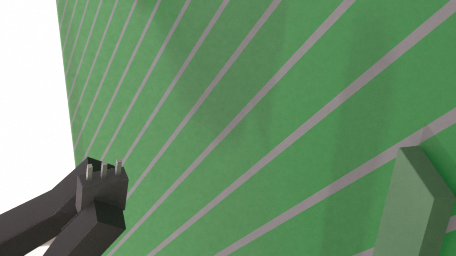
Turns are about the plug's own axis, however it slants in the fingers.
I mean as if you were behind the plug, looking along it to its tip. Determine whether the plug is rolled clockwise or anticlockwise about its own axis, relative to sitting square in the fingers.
Clockwise
